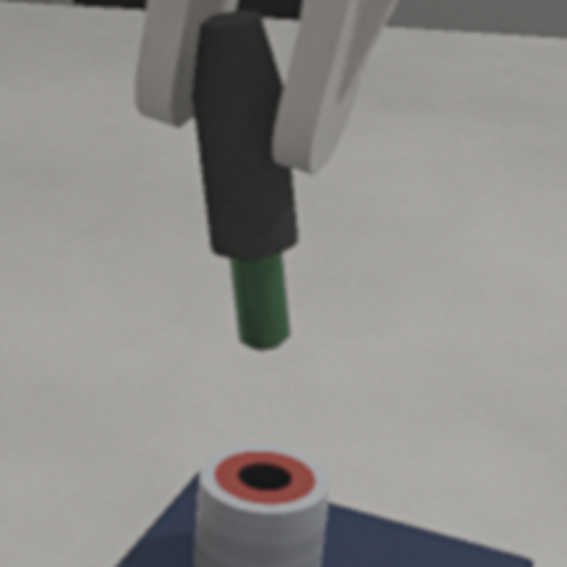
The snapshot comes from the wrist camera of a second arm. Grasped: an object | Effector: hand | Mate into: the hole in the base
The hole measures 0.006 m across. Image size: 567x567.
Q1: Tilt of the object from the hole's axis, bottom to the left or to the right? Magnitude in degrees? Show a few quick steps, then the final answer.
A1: Bottom at (265,343)
30 mm back along its center line: (233,54)
If it were straight, that would be at (290,58)
The difference has a component of 57.0 px to the left
At about 10.61 px/mm, that's 57.0 / 10.61 = 5.4 mm
Its top leans asin(5.4 / 30) = 10° that way, so its bottom points to the right
Final answer: Right, 10°
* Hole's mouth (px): (264,477)
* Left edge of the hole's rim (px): (237,474)
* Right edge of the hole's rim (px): (292,479)
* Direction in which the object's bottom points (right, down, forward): [0.12, 0.88, 0.46]
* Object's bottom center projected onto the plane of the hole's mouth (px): (253,475)
